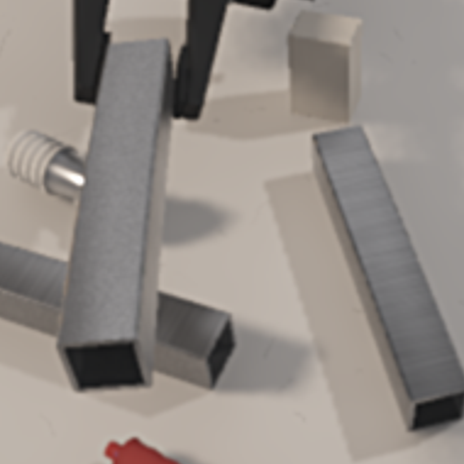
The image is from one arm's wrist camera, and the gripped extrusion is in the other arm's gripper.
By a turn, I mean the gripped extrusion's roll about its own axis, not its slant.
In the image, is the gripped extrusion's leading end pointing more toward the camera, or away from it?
toward

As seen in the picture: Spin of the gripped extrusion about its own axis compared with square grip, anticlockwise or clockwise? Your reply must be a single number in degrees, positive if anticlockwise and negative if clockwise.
+19

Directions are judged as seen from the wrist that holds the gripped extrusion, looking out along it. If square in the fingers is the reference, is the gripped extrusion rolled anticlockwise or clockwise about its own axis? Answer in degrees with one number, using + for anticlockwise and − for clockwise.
-19

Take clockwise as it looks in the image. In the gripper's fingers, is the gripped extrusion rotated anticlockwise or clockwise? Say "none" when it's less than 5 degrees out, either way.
anticlockwise
